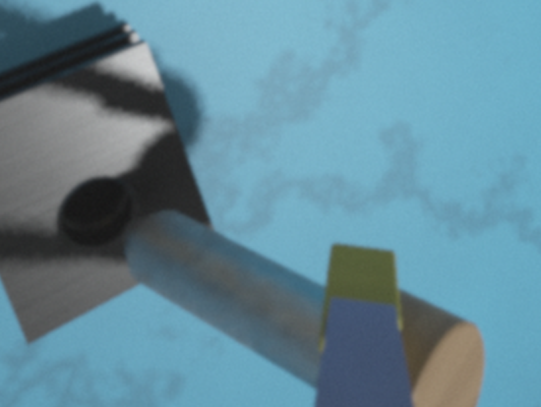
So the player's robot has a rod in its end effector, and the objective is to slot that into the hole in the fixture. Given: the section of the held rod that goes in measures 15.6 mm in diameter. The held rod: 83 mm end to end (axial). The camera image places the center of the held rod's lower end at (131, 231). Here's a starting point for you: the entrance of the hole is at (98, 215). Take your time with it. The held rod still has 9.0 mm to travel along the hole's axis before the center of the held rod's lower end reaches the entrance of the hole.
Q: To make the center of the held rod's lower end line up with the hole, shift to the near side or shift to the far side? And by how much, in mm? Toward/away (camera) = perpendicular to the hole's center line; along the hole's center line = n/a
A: near side, 3.2 mm
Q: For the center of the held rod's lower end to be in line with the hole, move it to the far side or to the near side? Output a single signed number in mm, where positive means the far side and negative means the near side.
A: -3.2
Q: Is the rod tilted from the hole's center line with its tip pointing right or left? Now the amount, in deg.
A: left, 25°
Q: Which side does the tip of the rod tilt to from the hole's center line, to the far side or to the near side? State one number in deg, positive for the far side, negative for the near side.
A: -14
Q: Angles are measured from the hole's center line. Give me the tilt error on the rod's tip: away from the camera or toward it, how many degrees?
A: Toward the camera, 14°
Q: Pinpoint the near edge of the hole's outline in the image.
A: (87, 184)
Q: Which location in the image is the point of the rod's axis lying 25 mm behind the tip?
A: (207, 273)
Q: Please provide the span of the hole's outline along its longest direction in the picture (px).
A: 76 px
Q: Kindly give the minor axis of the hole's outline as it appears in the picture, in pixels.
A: 63 px
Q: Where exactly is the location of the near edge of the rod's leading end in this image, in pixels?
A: (129, 222)
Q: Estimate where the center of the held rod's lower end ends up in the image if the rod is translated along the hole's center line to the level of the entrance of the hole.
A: (125, 216)
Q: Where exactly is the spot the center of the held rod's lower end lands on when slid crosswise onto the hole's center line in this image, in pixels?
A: (103, 230)
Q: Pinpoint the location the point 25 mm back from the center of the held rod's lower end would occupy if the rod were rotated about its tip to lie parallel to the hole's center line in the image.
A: (151, 282)
